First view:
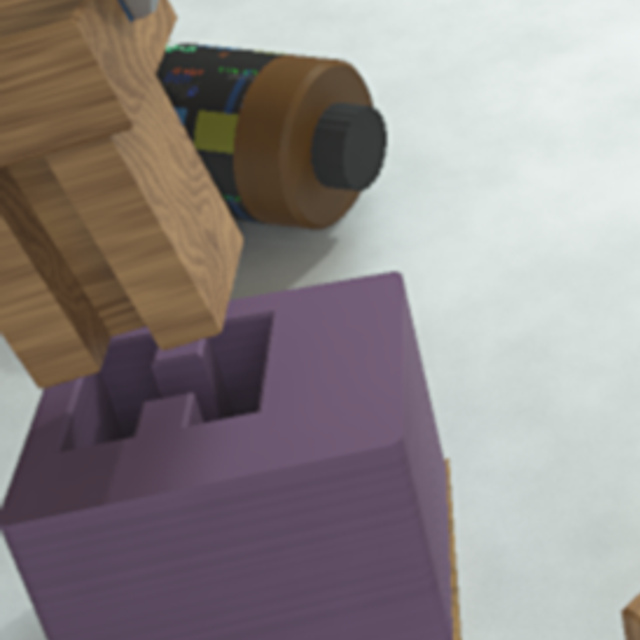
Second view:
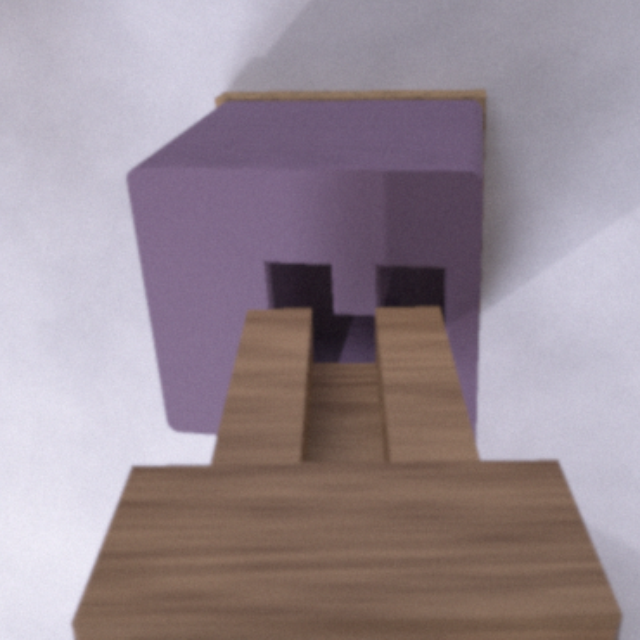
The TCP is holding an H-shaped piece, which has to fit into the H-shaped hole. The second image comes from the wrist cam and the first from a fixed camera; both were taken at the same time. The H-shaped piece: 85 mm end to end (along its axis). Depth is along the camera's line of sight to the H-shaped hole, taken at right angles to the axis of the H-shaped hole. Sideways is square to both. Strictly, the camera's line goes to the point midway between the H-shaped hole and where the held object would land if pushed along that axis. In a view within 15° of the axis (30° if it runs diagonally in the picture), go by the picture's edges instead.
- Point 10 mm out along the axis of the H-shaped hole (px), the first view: (160, 344)

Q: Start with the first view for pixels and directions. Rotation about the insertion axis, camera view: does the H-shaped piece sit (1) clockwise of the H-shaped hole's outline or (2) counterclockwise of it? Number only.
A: 1

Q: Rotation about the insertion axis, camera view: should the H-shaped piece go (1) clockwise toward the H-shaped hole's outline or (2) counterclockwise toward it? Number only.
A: 2
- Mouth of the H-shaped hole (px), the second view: (358, 344)

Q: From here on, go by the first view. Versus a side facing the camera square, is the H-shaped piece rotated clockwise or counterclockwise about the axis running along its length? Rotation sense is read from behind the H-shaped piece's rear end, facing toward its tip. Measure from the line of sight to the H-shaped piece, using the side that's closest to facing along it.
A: Clockwise
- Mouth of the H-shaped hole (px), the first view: (171, 376)
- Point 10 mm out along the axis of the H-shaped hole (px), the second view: (351, 366)

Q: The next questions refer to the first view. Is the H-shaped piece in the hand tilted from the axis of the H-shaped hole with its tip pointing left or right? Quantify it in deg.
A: 10 degrees right

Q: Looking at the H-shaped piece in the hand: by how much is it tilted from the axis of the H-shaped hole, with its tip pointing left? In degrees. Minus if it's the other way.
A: -10
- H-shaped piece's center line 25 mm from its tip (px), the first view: (99, 231)
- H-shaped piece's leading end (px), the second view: (344, 386)
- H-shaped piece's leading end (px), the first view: (149, 313)
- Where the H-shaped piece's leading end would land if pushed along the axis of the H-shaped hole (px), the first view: (170, 379)

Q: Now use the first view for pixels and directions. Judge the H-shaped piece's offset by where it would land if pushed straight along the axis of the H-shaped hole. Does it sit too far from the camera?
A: No.

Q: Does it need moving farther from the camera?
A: Yes.
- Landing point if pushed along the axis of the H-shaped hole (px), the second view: (358, 339)
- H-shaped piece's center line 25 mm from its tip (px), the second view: (345, 461)

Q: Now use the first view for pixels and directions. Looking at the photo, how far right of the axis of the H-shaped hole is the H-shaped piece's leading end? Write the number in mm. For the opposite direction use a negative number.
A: -0.3

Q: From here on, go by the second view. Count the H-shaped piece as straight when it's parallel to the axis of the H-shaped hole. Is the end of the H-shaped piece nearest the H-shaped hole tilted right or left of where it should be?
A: left

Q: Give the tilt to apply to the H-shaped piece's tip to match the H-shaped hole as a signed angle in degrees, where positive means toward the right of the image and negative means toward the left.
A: +10°
